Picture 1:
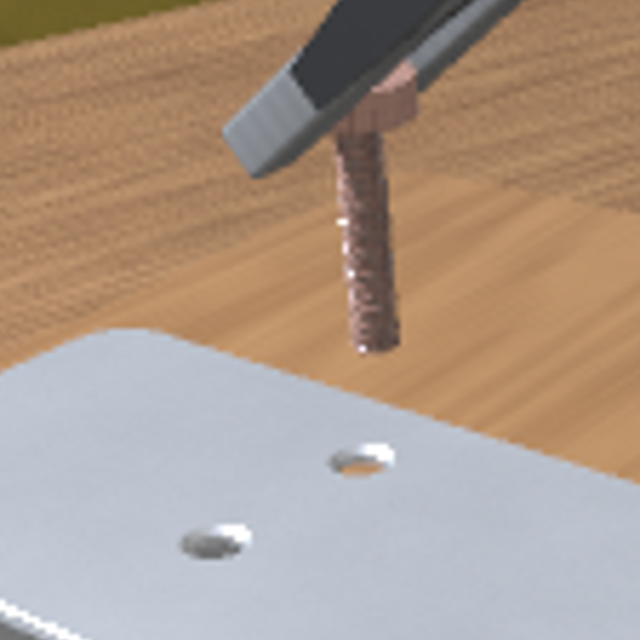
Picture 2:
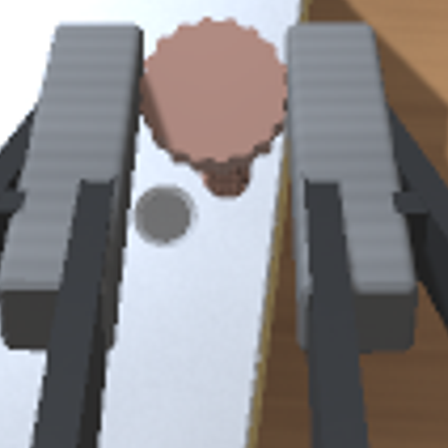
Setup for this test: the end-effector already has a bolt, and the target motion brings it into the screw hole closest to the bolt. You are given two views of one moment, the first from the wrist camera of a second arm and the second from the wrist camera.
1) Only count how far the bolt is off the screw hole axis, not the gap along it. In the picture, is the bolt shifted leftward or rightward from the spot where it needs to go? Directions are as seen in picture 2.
It's shifted rightward.
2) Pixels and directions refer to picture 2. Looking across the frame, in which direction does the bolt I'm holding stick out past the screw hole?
To the right.
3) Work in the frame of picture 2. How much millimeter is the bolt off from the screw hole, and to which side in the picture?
7.8 mm to the right
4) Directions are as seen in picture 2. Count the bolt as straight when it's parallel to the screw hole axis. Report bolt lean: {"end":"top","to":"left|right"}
{"end":"top","to":"left"}
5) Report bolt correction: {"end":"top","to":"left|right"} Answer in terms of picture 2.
{"end":"top","to":"right"}
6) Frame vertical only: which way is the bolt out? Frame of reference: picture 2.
Toward the top
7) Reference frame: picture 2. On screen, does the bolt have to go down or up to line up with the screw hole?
Down
